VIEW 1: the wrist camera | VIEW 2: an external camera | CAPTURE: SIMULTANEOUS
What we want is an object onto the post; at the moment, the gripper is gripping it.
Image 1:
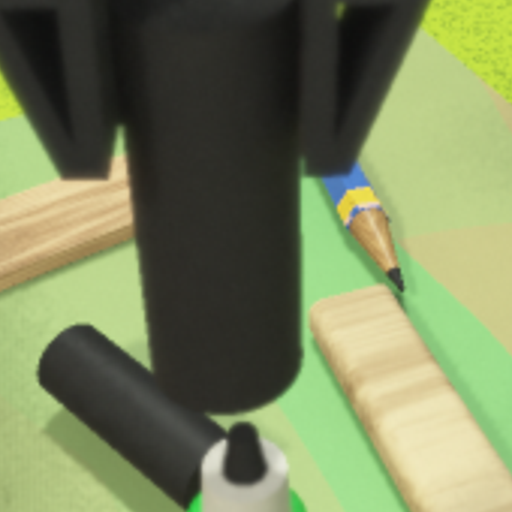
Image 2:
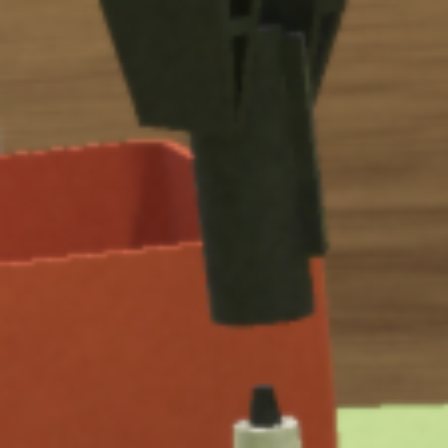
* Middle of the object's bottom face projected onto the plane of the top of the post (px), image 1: (230, 429)
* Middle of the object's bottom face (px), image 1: (227, 358)
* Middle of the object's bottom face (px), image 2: (263, 317)
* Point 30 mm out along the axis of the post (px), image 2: (242, 162)
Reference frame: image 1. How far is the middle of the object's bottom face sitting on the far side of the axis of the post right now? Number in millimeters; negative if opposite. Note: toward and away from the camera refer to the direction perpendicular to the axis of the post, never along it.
0.4
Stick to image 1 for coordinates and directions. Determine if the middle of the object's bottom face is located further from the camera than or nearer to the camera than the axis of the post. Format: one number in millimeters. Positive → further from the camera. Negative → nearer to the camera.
0.4
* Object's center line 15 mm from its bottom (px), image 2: (250, 205)
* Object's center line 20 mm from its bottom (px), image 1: (215, 182)
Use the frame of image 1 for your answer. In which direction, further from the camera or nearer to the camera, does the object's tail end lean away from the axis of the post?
Nearer
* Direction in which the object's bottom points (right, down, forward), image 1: [0.02, 0.80, 0.60]
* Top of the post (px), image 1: (242, 432)
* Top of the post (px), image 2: (262, 387)
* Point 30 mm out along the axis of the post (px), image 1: (231, 171)
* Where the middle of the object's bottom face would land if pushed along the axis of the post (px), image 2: (269, 385)
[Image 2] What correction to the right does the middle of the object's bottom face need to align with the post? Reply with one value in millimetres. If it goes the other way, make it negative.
-0.9
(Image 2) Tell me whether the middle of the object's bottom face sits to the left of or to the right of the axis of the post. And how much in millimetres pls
0.9 mm right
